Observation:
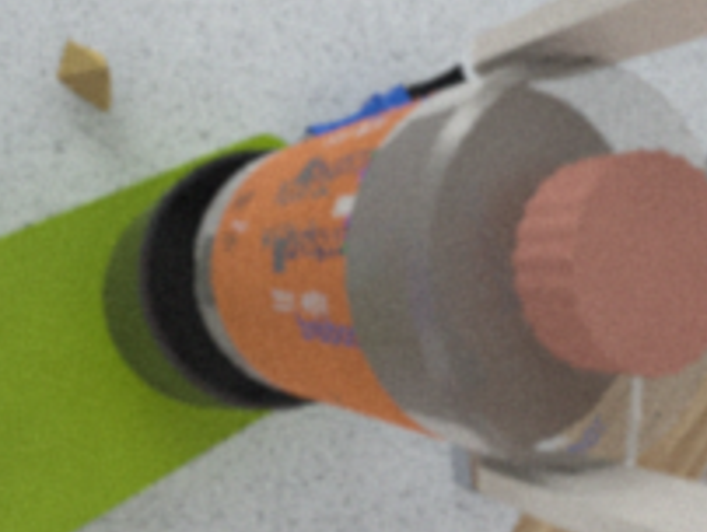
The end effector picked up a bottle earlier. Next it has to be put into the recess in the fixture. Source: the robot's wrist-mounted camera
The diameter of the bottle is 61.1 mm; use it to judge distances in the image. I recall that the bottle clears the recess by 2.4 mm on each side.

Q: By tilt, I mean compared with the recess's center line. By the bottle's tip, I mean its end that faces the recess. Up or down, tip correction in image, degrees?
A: Down 6°
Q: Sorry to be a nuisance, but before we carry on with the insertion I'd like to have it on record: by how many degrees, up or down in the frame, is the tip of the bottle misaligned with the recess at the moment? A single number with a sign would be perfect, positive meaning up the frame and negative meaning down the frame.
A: +6°
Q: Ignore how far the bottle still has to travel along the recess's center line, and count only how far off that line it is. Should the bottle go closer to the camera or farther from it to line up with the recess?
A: Closer
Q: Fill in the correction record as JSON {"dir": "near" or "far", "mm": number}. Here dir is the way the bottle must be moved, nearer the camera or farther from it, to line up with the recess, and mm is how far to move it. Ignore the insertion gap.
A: {"dir": "near", "mm": 4.3}
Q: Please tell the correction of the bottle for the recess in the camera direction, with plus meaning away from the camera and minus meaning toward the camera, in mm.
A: -4.3 mm
